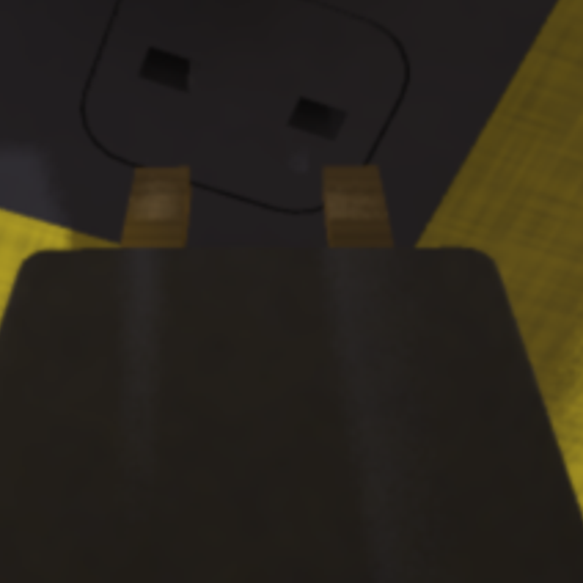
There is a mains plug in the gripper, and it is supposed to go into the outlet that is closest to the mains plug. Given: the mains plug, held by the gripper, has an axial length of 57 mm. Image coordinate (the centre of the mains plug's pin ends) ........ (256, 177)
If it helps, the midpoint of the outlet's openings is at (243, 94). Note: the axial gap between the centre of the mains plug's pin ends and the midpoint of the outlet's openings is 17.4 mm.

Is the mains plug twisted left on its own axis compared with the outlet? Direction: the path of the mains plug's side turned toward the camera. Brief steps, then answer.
Across its tip, its midline runs from (137, 178) to (376, 176)
Matched to the outlet, that would run from (143, 140) to (365, 213)
So it's rolled about 23° left
=> yes
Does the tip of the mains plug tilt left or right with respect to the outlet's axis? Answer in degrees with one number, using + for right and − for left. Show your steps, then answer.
Tip at (256, 177)
30 mm back along its center line: (256, 412)
If it were straight, that would be at (270, 401)
The difference has a component of 13.7 px left
At about 11.7 px/mm, that's 13.7 / 11.7 = 1.2 mm
Its rear end leans asin(1.2 / 30) = 2° that way, so its tip points right
=> 2
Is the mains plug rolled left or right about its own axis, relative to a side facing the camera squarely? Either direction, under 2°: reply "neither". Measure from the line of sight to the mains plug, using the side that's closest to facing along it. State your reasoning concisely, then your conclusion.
Across its tip, its midline runs from (137, 178) to (376, 176)
Square to the camera, that would run from (137, 176) to (376, 178)
So it's rolled about 1° left
=> neither
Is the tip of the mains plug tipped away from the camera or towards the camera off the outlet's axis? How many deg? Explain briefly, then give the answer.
If it were straight, the mains plug would be seen about 38° from end-on
It's seen about 40° from end-on
Its rear end leans 40 - 38 = 2° away from the camera, so its tip points towards the camera
=> 2° towards
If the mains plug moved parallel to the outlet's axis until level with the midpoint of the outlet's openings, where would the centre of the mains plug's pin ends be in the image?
(251, 96)
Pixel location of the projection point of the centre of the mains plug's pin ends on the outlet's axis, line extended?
(247, 174)
